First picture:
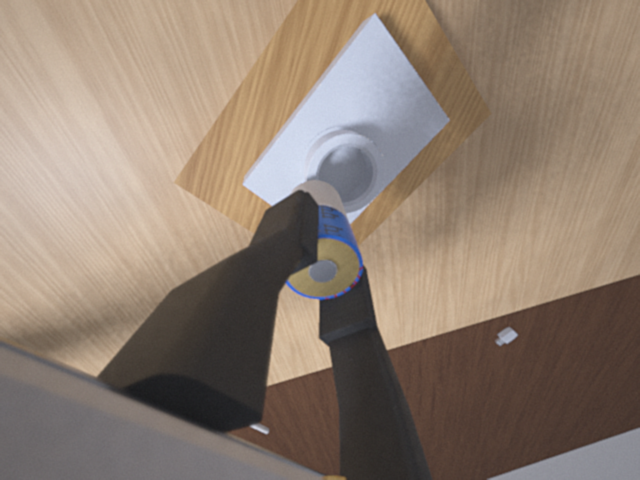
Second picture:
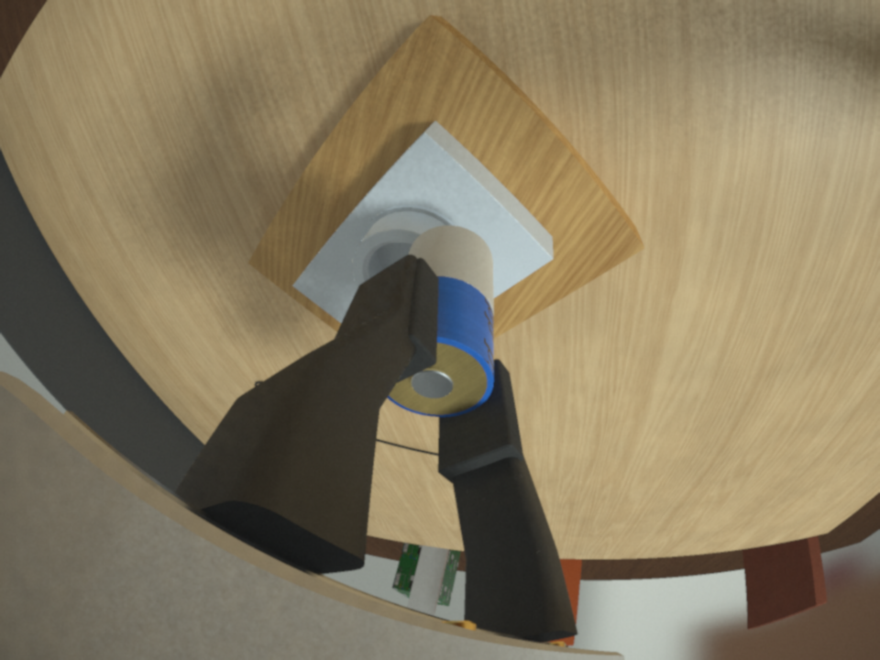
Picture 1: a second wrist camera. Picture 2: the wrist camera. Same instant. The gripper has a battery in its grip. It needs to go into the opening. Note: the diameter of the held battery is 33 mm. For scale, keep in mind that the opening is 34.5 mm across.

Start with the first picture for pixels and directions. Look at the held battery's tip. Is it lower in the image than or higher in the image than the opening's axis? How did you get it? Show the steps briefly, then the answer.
Tip at (313, 206), opening at (347, 176)
Gap along the axis ≈ 6.2 mm
Pushed straight in, it lands at (312, 202)
Its miss has a component of 24.1 px down in the image
Scale that way ≈ 1.58 px/mm
Offset = 24.1 / 1.58 = 15.3 mm
=> Lower
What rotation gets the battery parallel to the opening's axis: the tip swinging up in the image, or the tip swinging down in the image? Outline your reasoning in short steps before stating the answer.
Tip at (313, 206)
50 mm back along its center line: (320, 254)
If it were straight, that would be at (332, 249)
The difference has a component of 4.1 px down in the image
At about 1.95 px/mm, that's 4.1 / 1.95 = 2.1 mm
Its tail end leans asin(2.1 / 50) = 2° that way, so its tip points up in the image
=> Down
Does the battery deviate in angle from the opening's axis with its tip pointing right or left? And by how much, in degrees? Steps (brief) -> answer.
Tip at (313, 206)
50 mm back along its center line: (320, 254)
If it were straight, that would be at (332, 249)
The difference has a component of 11.8 px left
At about 2.26 px/mm, that's 11.8 / 2.26 = 5.2 mm
Its tail end leans asin(5.2 / 50) = 6° that way, so its tip points right
=> Right, 6°
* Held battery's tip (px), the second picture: (450, 262)
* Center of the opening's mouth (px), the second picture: (403, 278)
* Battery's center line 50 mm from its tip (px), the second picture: (436, 353)
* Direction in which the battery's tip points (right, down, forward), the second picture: [0.10, -0.66, 0.75]
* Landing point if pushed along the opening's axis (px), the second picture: (453, 254)
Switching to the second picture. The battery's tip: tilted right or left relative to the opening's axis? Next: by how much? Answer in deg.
Left, 5°
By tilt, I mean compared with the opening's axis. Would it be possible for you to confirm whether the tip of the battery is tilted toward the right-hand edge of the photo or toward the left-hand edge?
It is tilted toward the left-hand edge.
